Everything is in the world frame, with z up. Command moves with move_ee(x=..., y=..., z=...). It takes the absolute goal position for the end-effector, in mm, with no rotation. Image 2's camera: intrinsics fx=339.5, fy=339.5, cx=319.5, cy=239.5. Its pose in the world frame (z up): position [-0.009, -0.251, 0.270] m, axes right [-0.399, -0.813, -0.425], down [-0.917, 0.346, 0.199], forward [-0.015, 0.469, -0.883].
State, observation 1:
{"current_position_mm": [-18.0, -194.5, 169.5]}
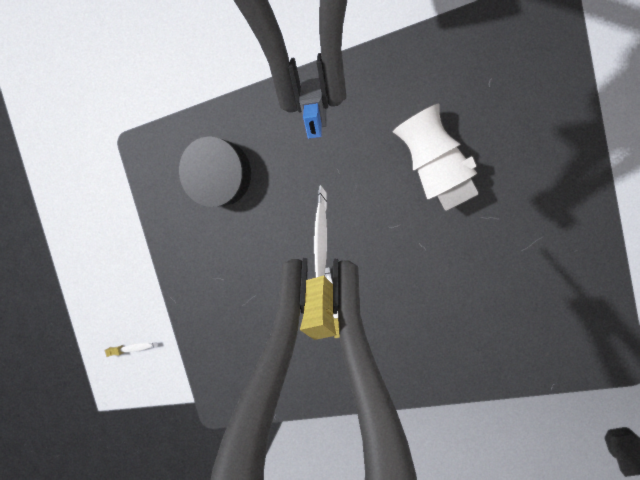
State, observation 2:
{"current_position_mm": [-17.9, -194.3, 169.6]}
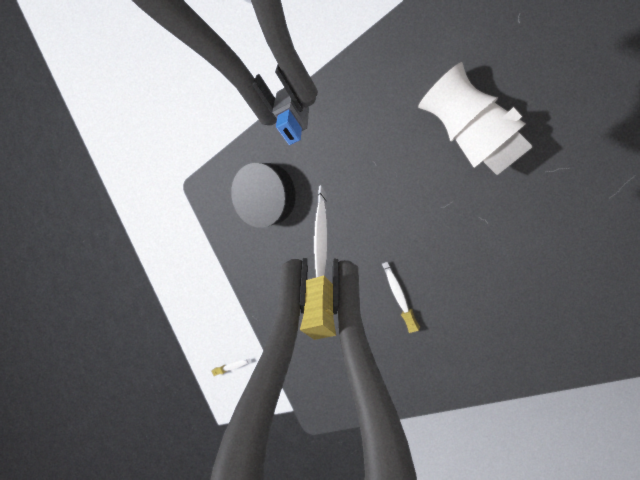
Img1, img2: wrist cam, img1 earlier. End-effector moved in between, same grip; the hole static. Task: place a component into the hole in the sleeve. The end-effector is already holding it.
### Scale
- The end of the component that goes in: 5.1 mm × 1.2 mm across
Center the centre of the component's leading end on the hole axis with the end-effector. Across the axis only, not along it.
move_ee(x=1.0, y=-198.2, z=188.1)
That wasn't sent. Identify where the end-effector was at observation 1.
[-18.0, -194.5, 169.5]
